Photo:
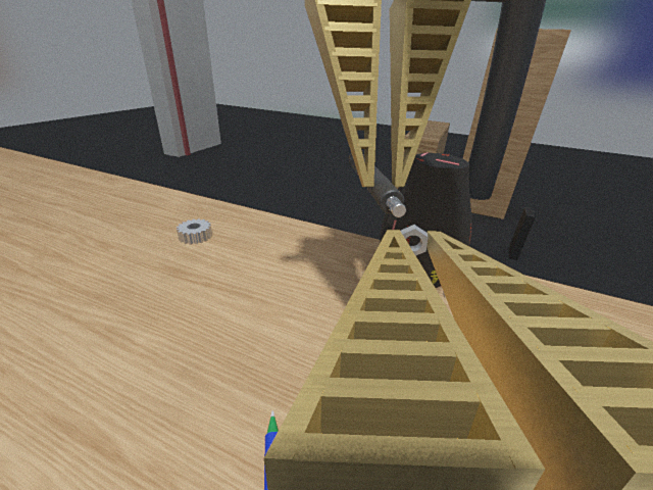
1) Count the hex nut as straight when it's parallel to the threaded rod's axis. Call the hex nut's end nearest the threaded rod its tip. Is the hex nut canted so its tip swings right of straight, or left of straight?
Right
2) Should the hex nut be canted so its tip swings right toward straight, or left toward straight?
Left
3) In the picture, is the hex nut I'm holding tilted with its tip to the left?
No
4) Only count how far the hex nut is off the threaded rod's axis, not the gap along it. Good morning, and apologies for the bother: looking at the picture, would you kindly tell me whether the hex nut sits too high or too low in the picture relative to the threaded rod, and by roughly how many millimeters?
Too low, by 3.6 mm
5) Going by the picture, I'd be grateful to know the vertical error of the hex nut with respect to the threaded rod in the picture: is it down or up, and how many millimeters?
Down, 3.6 mm
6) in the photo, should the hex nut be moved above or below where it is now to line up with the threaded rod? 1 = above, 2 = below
1
